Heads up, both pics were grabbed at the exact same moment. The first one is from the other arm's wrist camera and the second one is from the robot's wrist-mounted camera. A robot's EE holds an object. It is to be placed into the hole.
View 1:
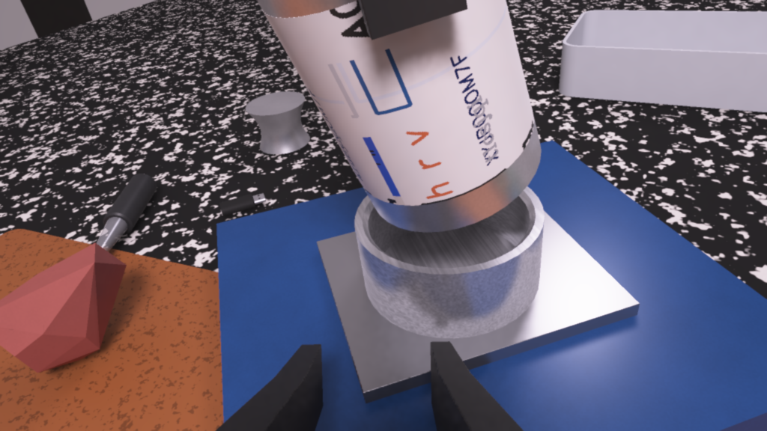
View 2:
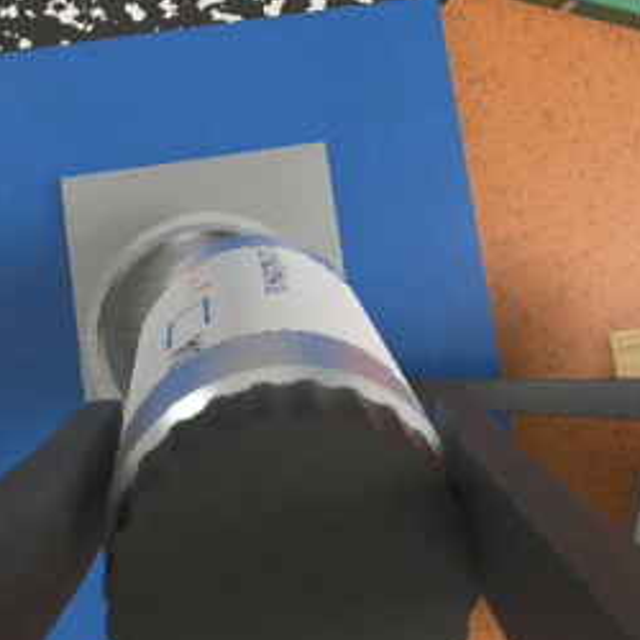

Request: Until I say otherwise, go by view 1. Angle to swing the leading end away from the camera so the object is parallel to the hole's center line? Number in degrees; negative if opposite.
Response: -10
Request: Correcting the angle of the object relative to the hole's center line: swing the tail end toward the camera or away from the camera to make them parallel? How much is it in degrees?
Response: 10° away
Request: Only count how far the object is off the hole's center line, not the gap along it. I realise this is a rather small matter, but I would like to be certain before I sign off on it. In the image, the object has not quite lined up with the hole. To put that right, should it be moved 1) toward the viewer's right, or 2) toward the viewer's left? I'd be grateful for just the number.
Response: 2
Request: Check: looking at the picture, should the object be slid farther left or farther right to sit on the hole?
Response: Farther left
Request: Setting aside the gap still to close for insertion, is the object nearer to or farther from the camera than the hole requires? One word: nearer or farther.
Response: nearer
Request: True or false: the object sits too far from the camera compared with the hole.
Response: False
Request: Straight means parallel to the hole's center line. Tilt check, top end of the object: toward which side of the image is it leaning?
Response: Left
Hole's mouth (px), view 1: x=447, y=212
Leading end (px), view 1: x=453, y=170
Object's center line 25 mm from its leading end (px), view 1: x=429, y=111
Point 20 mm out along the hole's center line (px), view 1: x=444, y=167
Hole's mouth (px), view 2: x=209, y=334
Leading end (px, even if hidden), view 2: x=253, y=340
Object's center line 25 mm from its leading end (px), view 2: x=259, y=377
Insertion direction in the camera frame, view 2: [-0.01, 0.12, 0.99]
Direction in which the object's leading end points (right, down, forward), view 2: [-0.11, -0.17, 0.98]
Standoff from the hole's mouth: 26.6 mm
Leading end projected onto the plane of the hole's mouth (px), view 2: x=256, y=335
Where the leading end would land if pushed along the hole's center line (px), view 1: x=456, y=233
